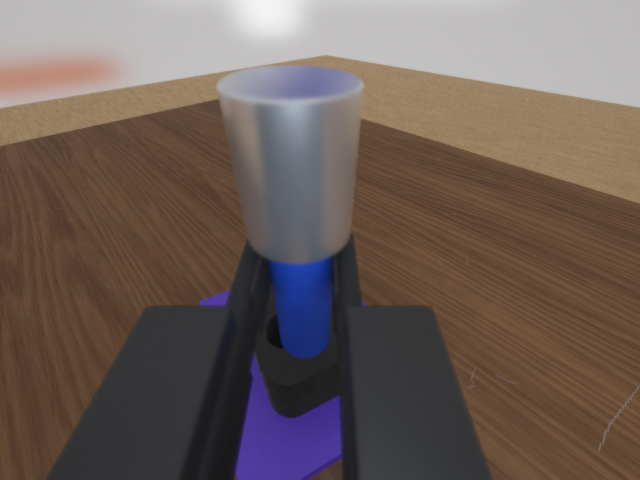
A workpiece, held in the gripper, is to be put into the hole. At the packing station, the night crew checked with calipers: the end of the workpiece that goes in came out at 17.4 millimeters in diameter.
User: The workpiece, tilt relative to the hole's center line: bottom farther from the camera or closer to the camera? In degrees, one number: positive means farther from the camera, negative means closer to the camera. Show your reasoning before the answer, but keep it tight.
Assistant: If it were straight, the workpiece would be seen about 32° from end-on
It's seen about 31° from end-on
Its back end leans 32 - 31 = 1° closer to the camera, so its bottom points farther from the camera
Answer: 1
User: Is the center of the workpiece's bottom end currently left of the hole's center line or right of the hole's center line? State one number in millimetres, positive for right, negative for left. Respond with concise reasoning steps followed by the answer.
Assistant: Bottom at (305, 334), hole at (286, 328)
Gap along the axis ≈ 13.6 mm
Pushed straight in, it lands at (306, 354)
Its miss has a component of 16.8 px right
Scale that way ≈ 2.52 px/mm
Offset = 16.8 / 2.52 = 6.7 mm
Answer: 6.7
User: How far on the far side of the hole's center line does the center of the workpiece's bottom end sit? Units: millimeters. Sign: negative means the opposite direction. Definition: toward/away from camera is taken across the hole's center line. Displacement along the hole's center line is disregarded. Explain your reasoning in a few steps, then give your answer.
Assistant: Bottom at (305, 334), hole at (286, 328)
Gap along the axis ≈ 13.6 mm
Pushed straight in, it lands at (306, 354)
Its miss has a component of 28.2 px closer to the camera
Scale that way ≈ 2.26 px/mm
Offset = 28.2 / 2.26 = 12.5 mm
Answer: -12.5
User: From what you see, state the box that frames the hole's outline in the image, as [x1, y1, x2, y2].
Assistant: [265, 310, 308, 348]
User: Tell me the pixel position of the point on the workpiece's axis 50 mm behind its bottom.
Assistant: (299, 224)
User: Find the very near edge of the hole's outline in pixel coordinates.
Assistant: (288, 348)
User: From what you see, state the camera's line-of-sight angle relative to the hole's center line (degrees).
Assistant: 33 degrees
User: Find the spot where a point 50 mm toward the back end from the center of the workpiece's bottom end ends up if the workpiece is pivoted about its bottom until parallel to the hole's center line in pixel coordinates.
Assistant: (297, 223)
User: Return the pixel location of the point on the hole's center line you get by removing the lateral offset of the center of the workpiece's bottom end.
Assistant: (284, 308)
